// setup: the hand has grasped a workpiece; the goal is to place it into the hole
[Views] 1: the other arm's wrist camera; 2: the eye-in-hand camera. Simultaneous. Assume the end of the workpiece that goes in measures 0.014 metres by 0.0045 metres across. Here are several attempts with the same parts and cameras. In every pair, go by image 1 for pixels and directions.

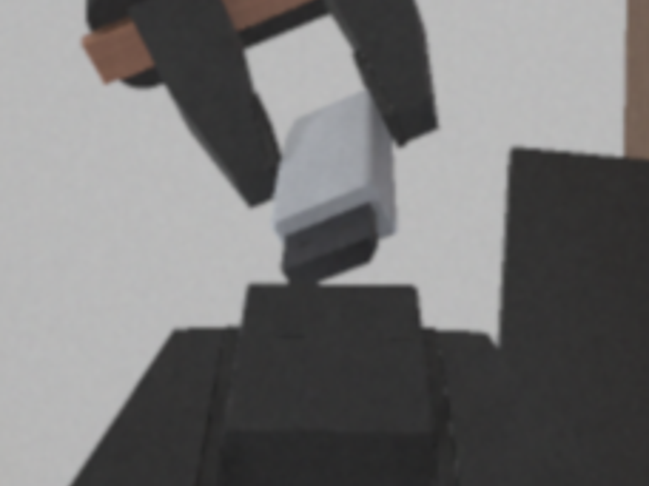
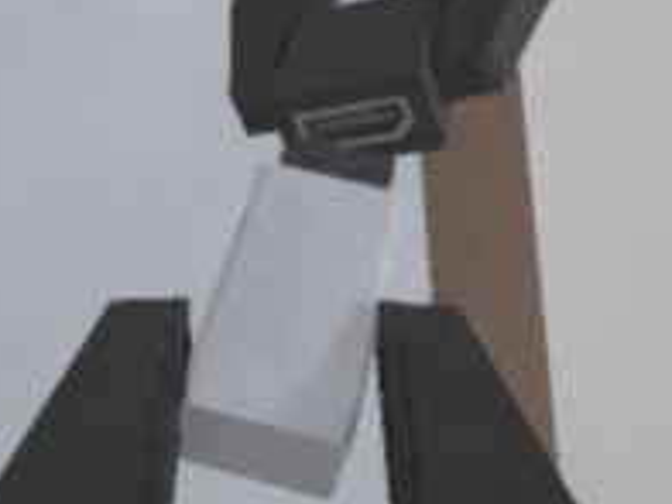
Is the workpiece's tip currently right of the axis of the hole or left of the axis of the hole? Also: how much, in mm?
left, 0.2 mm

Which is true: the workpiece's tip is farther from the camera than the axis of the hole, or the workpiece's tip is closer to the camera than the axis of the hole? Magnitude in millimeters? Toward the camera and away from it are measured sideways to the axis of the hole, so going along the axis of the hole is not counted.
closer, 1.8 mm

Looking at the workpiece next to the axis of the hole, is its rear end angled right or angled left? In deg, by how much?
right, 1.3 deg
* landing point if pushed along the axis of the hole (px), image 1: (330, 310)
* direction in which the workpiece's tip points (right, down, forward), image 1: [-0.01, 0.44, -0.90]
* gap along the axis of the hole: 9.7 mm

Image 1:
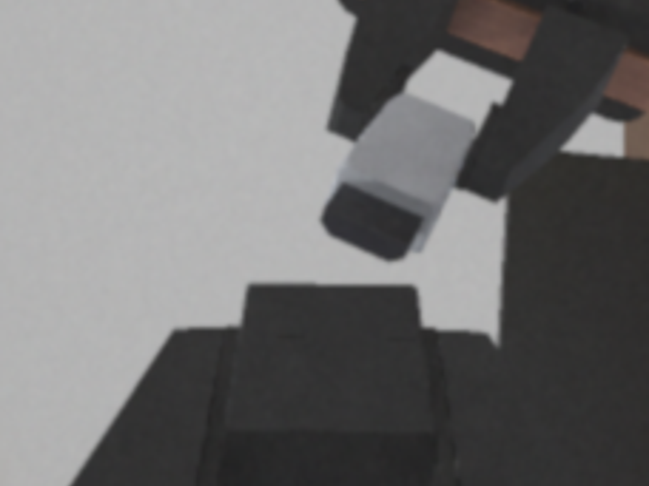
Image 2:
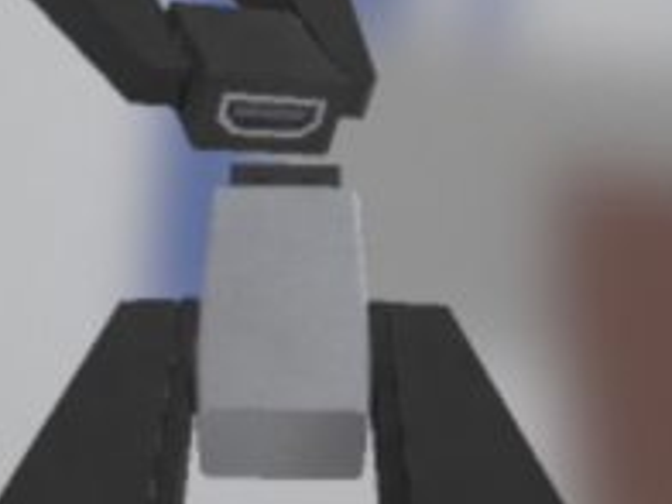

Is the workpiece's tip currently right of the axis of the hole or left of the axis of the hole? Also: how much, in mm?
right, 4.2 mm

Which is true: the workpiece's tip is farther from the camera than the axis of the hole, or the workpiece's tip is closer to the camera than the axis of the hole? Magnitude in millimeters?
closer, 0.9 mm

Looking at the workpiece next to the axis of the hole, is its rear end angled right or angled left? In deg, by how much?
right, 18.8 deg
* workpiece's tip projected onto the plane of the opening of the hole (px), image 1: (364, 316)
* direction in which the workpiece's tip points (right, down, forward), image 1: [-0.31, 0.37, -0.87]
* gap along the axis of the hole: 17.3 mm

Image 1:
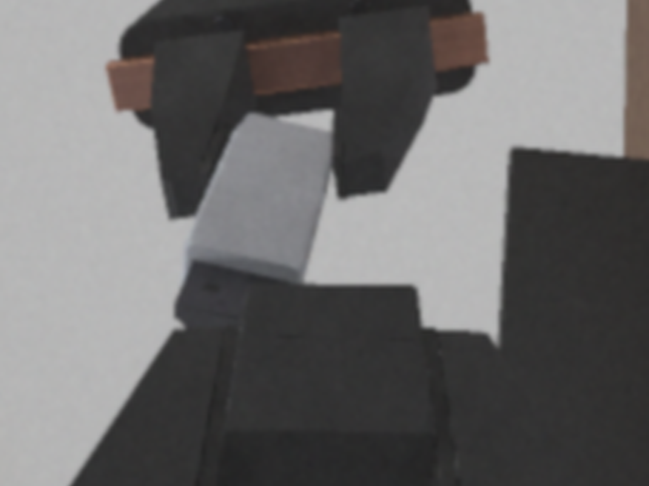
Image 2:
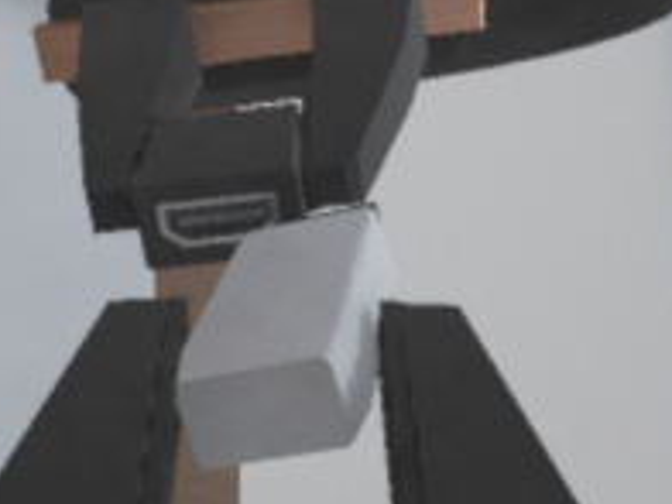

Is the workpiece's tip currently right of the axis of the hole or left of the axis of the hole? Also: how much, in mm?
left, 14.0 mm

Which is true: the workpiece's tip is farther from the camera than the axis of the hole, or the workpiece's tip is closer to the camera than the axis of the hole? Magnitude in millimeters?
farther, 3.6 mm

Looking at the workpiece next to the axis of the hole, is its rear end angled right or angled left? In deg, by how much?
right, 7.4 deg
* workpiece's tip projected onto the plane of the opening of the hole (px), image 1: (222, 333)
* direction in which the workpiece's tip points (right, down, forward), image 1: [-0.13, 0.54, -0.83]
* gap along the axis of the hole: 1.2 mm

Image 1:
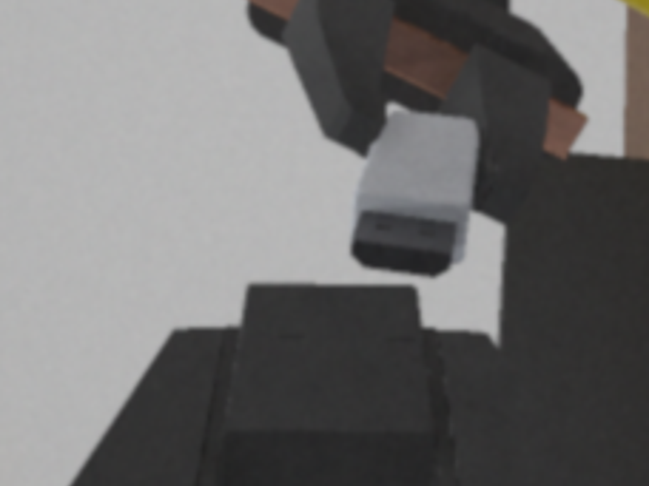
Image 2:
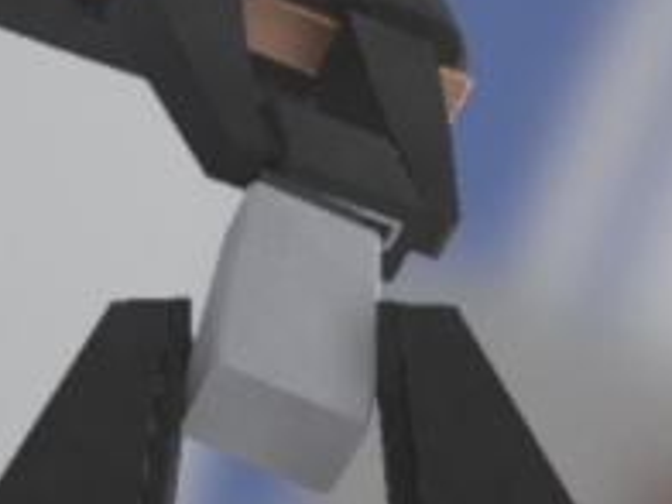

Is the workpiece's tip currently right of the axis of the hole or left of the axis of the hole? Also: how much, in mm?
right, 9.4 mm

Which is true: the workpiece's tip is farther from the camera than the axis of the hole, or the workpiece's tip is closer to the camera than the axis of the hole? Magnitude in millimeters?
closer, 3.8 mm

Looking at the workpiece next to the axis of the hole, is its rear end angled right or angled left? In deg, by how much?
right, 10.4 deg
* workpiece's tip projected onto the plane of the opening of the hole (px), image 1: (403, 296)
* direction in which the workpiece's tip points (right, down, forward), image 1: [-0.17, 0.36, -0.92]
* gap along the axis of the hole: 7.7 mm
